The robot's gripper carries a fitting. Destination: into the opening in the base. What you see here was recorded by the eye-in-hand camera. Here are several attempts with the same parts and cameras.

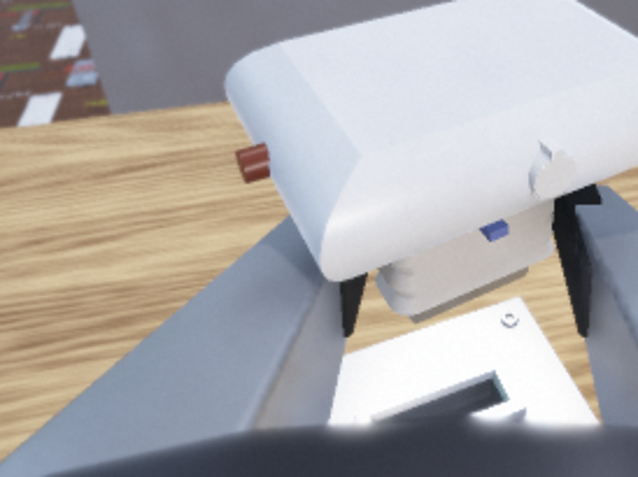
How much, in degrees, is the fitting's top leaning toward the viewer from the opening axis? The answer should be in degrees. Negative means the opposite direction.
-1
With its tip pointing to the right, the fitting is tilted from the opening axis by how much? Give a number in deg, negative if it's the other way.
0
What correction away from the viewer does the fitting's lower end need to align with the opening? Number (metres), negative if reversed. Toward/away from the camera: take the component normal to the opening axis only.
-0.0023
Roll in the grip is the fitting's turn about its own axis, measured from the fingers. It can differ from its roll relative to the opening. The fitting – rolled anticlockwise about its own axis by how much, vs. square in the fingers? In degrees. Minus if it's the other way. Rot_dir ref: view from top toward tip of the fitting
30
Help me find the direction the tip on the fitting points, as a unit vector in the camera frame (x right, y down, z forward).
[0.00, 0.82, 0.57]

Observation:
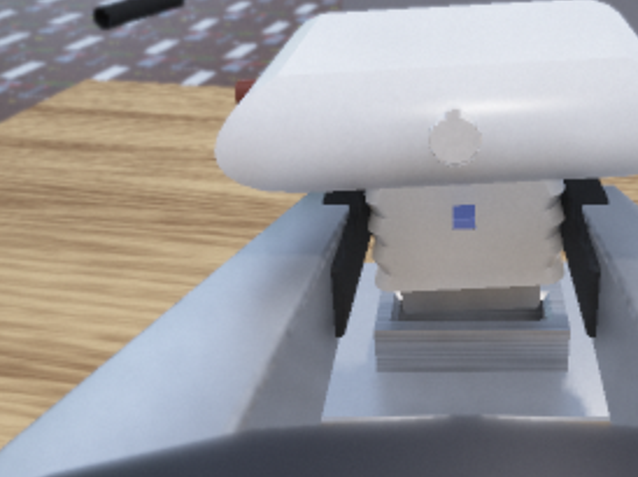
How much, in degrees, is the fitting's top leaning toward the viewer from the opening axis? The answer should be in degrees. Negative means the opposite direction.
0
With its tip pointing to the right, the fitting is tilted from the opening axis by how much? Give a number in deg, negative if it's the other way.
3
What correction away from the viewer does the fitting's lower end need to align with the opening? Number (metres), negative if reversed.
0.0005
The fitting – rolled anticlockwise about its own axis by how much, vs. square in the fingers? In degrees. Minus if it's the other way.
0
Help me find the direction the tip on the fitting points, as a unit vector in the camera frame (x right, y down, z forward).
[0.06, 0.91, 0.41]

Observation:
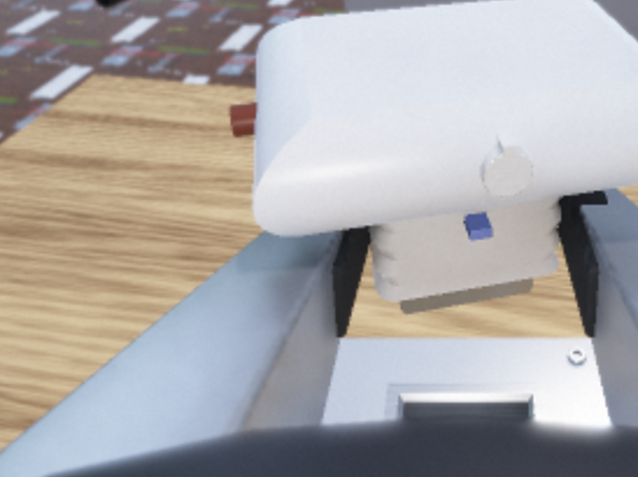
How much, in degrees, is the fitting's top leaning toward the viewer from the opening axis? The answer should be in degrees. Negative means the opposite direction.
0
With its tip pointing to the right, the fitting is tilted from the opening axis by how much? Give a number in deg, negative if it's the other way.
0
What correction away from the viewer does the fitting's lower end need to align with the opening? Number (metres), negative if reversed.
0.0002
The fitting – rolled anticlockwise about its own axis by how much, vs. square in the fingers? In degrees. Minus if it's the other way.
14
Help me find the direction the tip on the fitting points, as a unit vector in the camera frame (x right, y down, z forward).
[0.00, 0.85, 0.53]

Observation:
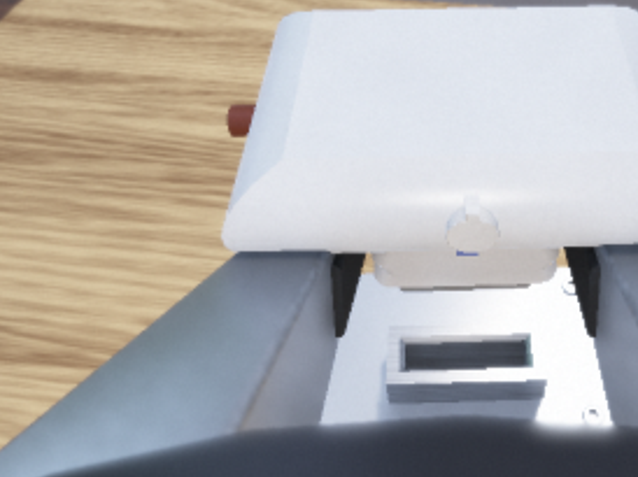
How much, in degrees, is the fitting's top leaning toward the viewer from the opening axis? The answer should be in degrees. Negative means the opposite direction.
0
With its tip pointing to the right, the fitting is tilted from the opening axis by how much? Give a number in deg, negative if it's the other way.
0
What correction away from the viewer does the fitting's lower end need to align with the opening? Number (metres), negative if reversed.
0.0005
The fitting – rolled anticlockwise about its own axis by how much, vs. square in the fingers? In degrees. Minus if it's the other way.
2
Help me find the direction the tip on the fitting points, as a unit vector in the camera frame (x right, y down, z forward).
[0.00, 0.73, 0.69]

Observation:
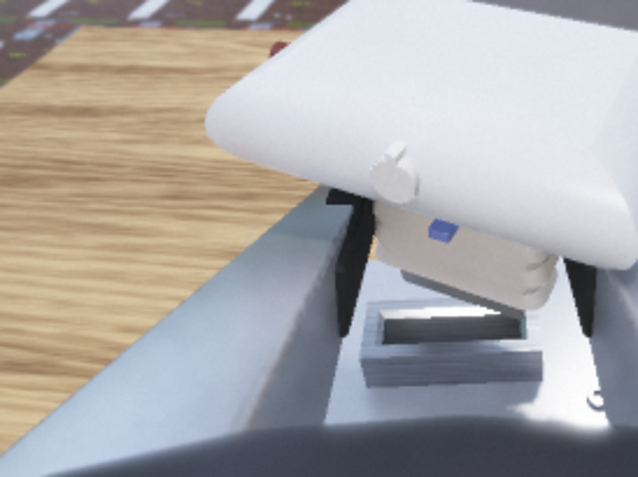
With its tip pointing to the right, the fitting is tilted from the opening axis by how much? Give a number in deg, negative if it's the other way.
-4
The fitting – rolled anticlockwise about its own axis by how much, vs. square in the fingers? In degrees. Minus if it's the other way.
-24
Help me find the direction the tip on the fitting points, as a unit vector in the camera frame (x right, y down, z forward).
[0.00, 0.82, 0.57]

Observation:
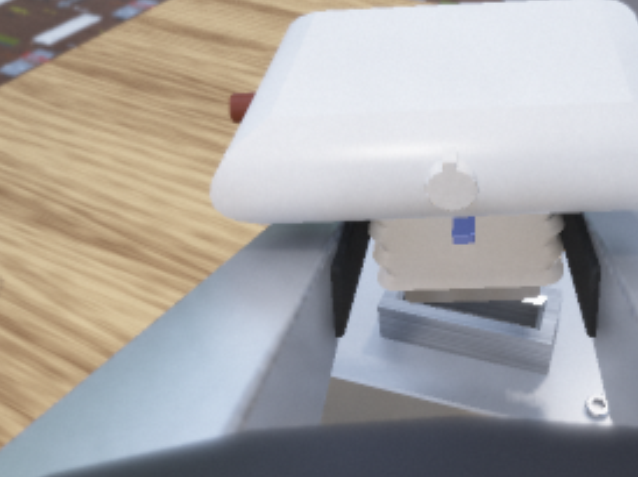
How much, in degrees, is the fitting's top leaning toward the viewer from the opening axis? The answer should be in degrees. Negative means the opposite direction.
0
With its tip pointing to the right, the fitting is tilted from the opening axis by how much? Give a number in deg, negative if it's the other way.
4
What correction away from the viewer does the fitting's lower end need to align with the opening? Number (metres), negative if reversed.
0.0040
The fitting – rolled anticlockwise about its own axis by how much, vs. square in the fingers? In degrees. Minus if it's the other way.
-1
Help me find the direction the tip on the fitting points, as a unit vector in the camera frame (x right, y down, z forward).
[0.06, 0.83, 0.56]

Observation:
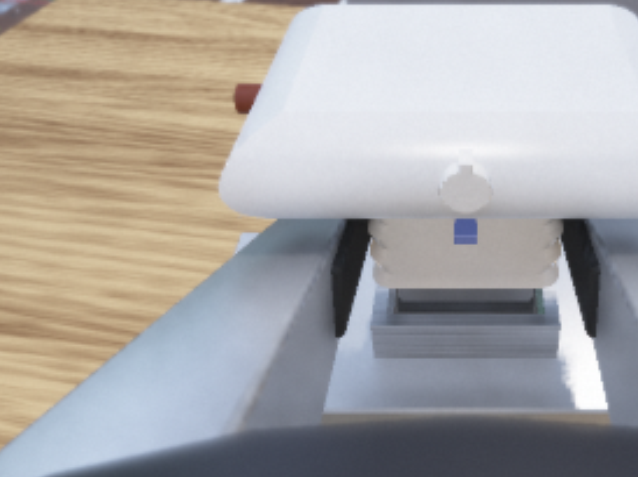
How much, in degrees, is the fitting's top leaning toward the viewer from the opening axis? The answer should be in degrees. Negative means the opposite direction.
0
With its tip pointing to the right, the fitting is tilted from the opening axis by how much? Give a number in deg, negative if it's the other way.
0
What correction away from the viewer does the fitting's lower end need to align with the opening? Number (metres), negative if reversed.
0.0000
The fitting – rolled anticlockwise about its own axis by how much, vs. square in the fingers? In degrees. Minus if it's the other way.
0
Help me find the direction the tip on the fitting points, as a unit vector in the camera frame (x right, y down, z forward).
[0.00, 0.82, 0.57]

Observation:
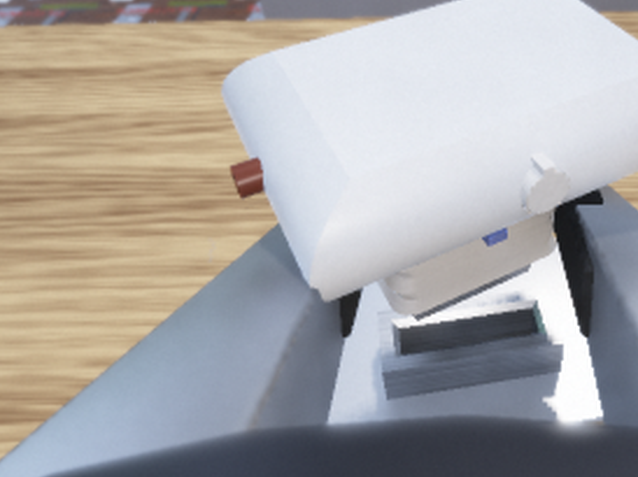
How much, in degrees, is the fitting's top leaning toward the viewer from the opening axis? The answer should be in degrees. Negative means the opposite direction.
0
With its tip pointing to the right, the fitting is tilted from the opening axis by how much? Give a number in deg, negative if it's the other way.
0
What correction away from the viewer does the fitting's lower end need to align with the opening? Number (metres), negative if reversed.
-0.0022
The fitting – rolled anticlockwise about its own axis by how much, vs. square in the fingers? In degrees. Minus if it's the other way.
28
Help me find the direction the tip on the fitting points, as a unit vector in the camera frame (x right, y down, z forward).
[0.03, 0.79, 0.62]
